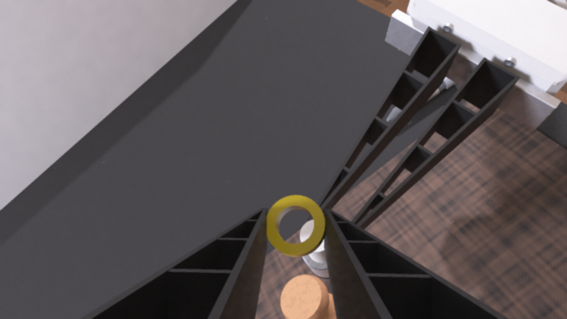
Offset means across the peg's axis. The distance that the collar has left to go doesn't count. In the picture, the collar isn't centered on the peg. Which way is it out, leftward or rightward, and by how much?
Leftward, 6.2 mm
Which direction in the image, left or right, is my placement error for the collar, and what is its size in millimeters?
Left, 6.2 mm
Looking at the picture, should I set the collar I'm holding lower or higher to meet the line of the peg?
lower
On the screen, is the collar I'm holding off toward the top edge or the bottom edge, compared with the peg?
top
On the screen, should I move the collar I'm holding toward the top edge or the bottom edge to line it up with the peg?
bottom
